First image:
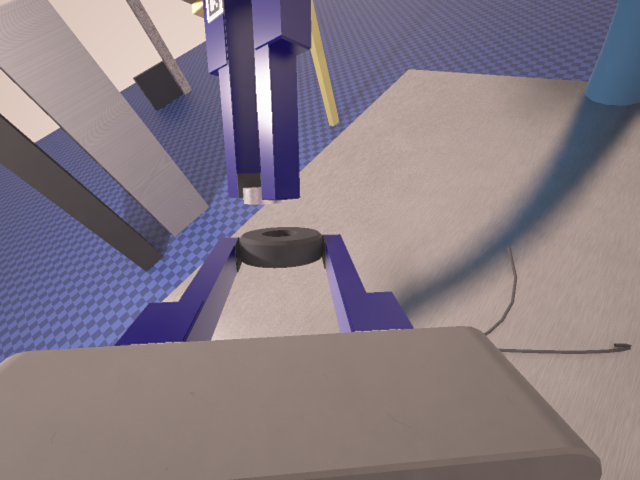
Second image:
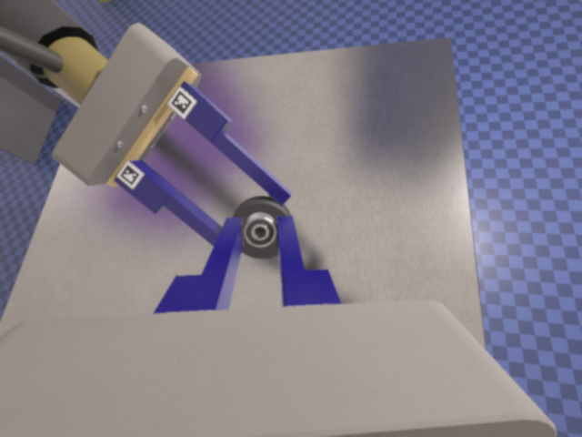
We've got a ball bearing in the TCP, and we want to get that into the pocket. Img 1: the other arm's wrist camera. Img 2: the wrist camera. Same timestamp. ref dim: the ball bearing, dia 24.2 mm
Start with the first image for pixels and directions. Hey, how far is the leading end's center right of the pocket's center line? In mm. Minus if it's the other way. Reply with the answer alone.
-9.6
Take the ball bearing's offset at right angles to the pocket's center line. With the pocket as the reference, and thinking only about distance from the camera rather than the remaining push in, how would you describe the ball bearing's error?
Closer to the camera than the target
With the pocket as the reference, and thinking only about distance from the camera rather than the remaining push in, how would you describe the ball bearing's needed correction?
Further from the camera
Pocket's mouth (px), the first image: (280, 233)
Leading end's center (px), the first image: (263, 202)
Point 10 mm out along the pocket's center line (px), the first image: (279, 218)
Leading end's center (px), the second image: (260, 227)
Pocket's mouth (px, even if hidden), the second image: (262, 231)
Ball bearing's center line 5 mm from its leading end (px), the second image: (260, 230)
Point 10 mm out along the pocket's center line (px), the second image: (262, 236)
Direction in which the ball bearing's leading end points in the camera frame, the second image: [-0.07, -0.35, 0.93]
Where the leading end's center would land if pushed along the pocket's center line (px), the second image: (261, 217)
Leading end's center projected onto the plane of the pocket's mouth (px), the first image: (265, 236)
